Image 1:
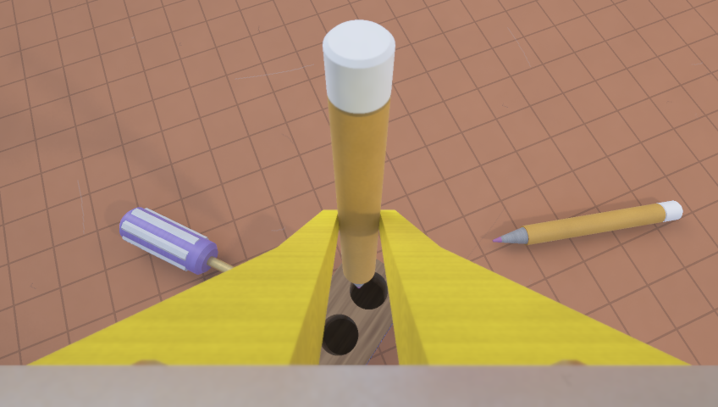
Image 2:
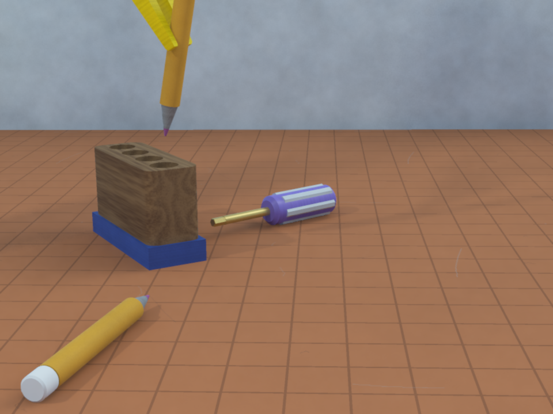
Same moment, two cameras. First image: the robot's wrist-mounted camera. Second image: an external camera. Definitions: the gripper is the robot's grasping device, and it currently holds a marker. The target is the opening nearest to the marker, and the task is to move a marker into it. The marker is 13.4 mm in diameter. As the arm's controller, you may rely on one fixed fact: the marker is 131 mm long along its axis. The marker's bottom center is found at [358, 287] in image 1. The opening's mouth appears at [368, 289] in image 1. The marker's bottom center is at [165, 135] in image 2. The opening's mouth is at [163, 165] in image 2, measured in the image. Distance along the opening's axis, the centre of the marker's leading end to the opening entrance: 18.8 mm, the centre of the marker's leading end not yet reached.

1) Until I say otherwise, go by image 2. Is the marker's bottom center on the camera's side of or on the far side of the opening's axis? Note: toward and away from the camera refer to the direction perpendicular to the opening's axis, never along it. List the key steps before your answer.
Bottom at [165, 135], opening at [163, 165]
Gap along the axis ≈ 18.8 mm
Pushed straight in, it lands at [166, 163]
Its miss has a component of 1.4 px away from the camera
Scale that way ≈ 0.3 px/mm
Offset = 1.4 / 0.3 = 4.7 mm
Answer: Far side

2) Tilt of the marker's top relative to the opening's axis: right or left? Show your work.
Bottom at [165, 135]
50 mm back along its center line: [175, 62]
If it were straight, that would be at [162, 60]
The difference has a component of 13.1 px right
At about 1.54 px/mm, that's 13.1 / 1.54 = 8.5 mm
Its top leans asin(8.5 / 50) = 10° that way, so its bottom points left
Answer: Right

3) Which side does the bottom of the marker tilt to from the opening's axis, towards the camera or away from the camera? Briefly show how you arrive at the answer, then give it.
If it were straight, the marker would be seen about 80° from end-on
It's seen about 74° from end-on
Its top leans 80 - 74 = 6° towards the camera, so its bottom points away from the camera
Answer: Away

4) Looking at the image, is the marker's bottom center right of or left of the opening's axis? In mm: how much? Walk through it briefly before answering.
Bottom at [165, 135], opening at [163, 165]
Gap along the axis ≈ 18.8 mm
Pushed straight in, it lands at [166, 163]
Its miss has a component of 2.5 px right
Scale that way ≈ 1.51 px/mm
Offset = 2.5 / 1.51 = 1.7 mm
Answer: 1.7 mm right

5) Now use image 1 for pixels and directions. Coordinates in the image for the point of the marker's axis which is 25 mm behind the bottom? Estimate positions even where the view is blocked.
[358, 265]

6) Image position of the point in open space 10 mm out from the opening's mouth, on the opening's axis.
[369, 287]

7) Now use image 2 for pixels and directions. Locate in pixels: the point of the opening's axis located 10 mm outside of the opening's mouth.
[163, 150]

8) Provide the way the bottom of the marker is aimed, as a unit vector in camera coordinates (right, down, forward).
[-0.17, 0.93, 0.33]

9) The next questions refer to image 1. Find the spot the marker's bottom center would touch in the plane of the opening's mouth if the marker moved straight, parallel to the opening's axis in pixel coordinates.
[359, 292]
